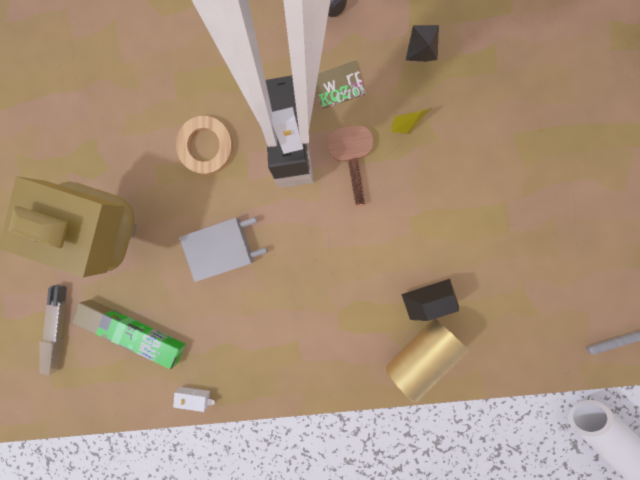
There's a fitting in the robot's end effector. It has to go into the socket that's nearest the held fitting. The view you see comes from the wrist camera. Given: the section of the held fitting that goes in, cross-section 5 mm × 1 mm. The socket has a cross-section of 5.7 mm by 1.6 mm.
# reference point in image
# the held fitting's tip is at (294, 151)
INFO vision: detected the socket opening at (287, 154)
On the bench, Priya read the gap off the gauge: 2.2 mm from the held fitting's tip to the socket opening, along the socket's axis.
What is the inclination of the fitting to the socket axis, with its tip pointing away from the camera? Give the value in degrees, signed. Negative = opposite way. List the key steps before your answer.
Tip at (294, 151)
20 mm back along its center line: (287, 129)
If it were straight, that would be at (287, 129)
The difference has a component of 0.0 px closer to the camera
At about 1.53 px/mm, that's 0.0 / 1.53 = 0.0 mm
Its tail end leans asin(0.0 / 20) = 0° that way
=> 0
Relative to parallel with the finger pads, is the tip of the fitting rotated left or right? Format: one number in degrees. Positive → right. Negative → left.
6
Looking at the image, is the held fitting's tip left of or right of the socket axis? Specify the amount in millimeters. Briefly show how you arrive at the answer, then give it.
Tip at (294, 151), socket at (287, 154)
Gap along the axis ≈ 2.2 mm
Pushed straight in, it lands at (295, 153)
Its miss has a component of 7.8 px right
Scale that way ≈ 1.66 px/mm
Offset = 7.8 / 1.66 = 4.7 mm
=> right, 4.7 mm
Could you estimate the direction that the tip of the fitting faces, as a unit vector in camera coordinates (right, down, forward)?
[0.11, 0.31, 0.95]
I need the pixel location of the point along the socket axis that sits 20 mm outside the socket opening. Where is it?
(278, 132)
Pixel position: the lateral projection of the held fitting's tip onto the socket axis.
(286, 152)
